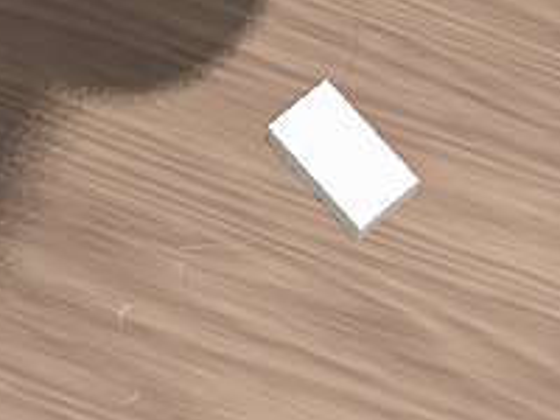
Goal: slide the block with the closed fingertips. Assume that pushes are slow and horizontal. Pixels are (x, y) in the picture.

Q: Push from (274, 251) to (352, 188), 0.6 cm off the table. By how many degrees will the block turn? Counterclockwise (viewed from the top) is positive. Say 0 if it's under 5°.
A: 31

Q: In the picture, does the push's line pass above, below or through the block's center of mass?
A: Below it

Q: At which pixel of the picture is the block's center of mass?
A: (342, 160)

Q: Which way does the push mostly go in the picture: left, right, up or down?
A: right
